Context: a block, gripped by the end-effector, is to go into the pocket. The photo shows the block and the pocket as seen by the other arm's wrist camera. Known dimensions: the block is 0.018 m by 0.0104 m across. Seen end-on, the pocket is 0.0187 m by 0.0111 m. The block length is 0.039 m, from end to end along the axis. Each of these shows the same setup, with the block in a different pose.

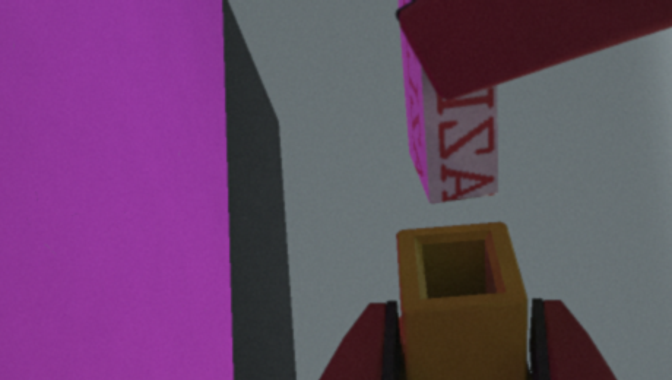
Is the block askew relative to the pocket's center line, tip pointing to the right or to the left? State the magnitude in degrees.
0 degrees
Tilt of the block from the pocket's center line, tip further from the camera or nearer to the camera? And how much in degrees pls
1 degree further
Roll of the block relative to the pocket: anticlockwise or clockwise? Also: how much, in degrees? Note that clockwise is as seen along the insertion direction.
7 degrees anticlockwise
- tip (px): [451, 175]
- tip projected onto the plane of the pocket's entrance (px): [455, 262]
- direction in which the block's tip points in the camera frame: [0.08, 0.80, 0.60]

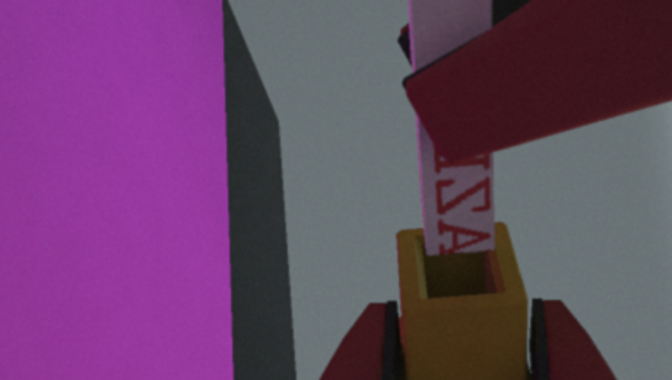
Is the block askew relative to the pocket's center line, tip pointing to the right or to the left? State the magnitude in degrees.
0 degrees
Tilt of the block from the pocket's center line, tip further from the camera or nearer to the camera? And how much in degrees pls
0 degrees
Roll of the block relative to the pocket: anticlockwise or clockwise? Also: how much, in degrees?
0 degrees
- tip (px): [456, 227]
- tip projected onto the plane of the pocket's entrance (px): [457, 262]
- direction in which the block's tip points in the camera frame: [0.07, 0.81, 0.58]

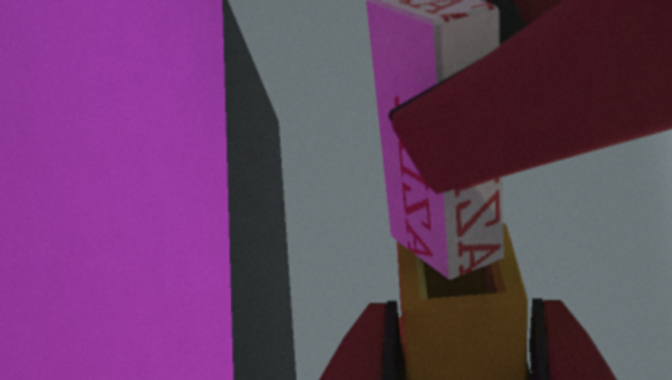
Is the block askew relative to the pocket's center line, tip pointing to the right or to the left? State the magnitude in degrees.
1 degree right
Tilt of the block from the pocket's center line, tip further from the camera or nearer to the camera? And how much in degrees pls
0 degrees
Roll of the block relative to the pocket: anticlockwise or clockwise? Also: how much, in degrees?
29 degrees anticlockwise
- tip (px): [445, 249]
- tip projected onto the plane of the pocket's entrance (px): [446, 263]
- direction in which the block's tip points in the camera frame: [0.09, 0.81, 0.58]
